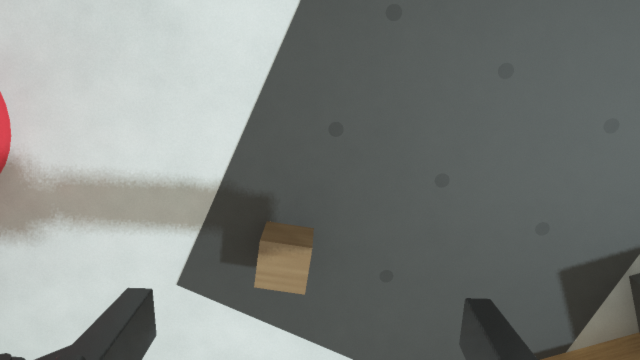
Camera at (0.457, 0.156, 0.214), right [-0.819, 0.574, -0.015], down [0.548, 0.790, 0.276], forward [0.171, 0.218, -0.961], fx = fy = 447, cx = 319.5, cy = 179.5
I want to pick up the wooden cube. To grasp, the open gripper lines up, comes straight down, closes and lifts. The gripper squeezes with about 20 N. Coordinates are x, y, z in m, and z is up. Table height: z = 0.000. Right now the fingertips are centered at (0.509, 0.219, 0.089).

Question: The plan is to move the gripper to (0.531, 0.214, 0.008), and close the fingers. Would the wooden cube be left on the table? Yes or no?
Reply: No

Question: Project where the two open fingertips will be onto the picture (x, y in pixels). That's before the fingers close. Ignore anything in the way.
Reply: (174, 236) and (369, 241)
